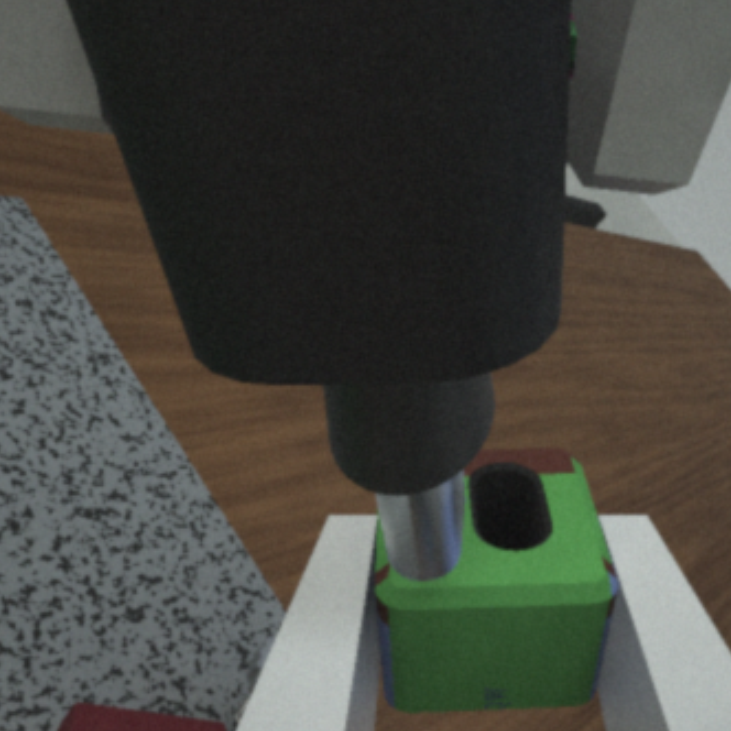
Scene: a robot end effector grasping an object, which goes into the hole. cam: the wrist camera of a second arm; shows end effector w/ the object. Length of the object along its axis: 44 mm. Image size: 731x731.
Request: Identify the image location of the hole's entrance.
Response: (508, 503)

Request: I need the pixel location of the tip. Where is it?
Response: (428, 529)

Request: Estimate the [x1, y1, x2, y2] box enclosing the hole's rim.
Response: [473, 465, 546, 546]

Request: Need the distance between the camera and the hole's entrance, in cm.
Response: 7.7 cm

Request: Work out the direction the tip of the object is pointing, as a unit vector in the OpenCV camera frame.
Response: [0.07, 0.72, 0.69]

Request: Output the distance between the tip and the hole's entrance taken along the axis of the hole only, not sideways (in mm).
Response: 4

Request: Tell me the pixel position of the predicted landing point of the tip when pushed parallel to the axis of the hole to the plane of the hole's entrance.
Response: (428, 559)

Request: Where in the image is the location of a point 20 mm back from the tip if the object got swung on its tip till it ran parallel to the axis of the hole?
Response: (425, 326)

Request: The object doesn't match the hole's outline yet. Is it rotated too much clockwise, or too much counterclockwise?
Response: It's rotated too much clockwise.

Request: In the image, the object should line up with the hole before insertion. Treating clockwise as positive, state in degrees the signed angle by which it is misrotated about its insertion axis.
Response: +7.2°

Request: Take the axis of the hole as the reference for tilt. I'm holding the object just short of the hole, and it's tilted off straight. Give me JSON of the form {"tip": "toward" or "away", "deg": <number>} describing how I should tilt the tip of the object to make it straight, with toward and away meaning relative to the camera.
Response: {"tip": "toward", "deg": 4.7}

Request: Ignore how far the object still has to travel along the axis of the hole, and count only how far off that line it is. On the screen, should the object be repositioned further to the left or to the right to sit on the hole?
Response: It should be repositioned further to the right.

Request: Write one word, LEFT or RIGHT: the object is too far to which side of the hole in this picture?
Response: LEFT

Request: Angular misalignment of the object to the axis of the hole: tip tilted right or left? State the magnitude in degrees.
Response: 4.3° right

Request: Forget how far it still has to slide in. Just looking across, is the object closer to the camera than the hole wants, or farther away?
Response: closer

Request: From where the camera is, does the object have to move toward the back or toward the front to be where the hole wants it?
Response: back

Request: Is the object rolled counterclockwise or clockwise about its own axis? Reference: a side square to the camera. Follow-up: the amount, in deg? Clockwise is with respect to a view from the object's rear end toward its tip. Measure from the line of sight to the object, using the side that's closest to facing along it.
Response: 10.6° clockwise

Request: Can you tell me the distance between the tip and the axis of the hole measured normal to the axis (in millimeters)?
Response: 12

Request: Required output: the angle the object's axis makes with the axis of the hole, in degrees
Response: 6.4
